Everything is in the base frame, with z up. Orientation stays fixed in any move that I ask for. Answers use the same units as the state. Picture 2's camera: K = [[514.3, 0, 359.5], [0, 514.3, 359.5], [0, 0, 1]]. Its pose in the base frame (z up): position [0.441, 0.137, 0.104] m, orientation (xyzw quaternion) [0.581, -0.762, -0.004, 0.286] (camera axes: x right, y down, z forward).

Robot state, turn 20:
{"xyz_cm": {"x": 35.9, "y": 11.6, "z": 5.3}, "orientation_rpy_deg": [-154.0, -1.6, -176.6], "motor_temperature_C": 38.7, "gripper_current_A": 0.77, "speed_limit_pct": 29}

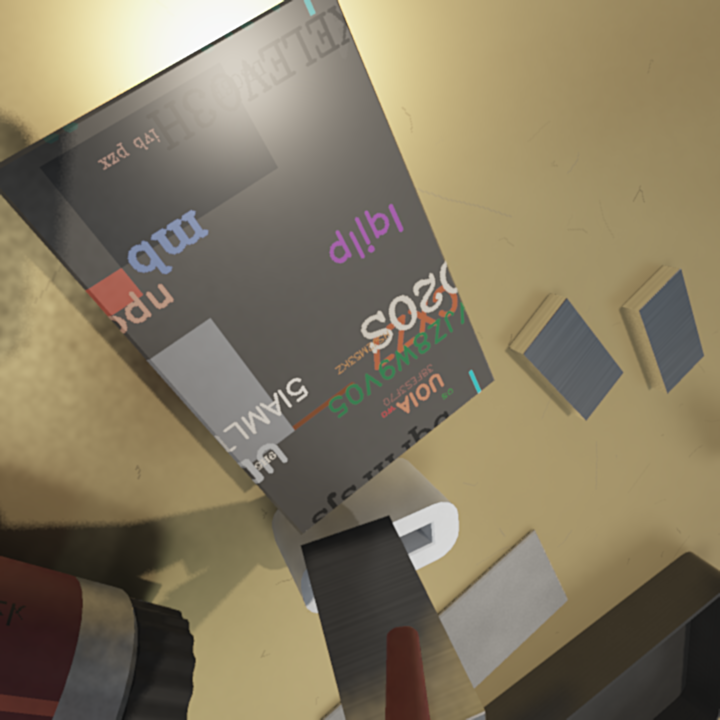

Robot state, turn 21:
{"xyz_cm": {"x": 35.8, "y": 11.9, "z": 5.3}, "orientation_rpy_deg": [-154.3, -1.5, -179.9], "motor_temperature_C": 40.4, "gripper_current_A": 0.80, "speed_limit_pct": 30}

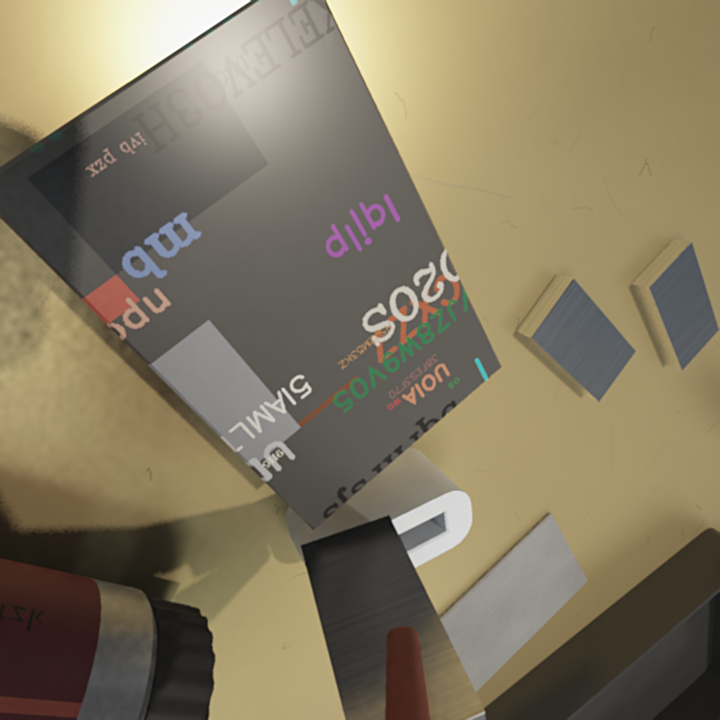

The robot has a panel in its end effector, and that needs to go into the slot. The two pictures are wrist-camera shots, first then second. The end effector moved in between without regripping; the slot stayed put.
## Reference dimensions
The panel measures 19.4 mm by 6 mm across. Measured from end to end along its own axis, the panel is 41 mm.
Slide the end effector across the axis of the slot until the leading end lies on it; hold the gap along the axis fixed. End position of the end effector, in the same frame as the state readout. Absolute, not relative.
{"x": 34.5, "y": 10.3, "z": 5.3}
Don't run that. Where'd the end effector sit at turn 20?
{"x": 35.9, "y": 11.6, "z": 5.3}
